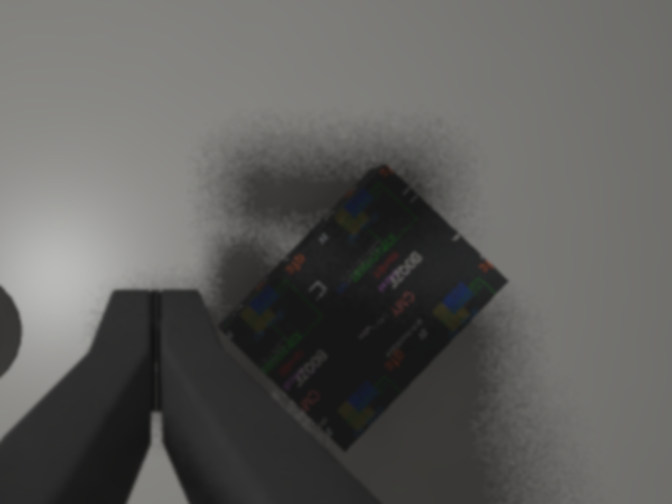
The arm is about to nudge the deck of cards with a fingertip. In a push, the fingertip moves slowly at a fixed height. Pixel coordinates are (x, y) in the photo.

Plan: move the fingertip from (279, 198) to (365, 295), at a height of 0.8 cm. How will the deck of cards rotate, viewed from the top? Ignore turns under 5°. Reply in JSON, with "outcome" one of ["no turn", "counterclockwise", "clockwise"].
{"outcome": "clockwise"}
